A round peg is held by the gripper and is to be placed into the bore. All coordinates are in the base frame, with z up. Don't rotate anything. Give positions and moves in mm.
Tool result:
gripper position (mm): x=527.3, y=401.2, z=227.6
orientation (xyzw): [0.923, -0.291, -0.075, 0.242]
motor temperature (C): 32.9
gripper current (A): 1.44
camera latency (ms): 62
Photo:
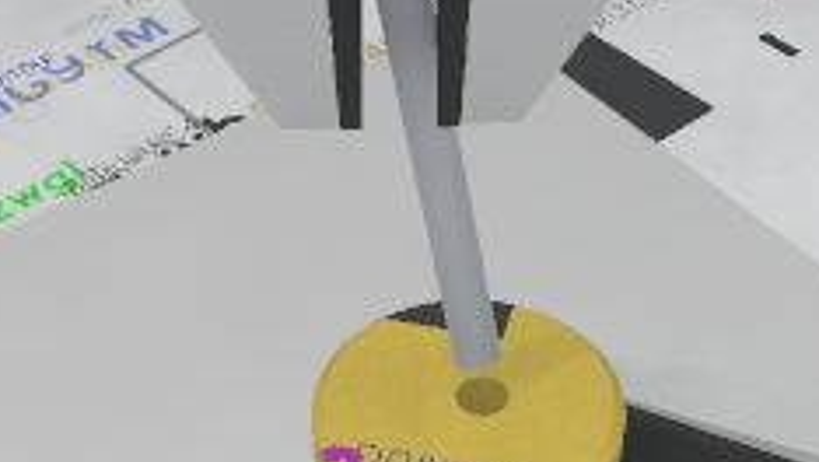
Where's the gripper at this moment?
x=527.3, y=401.2, z=227.6
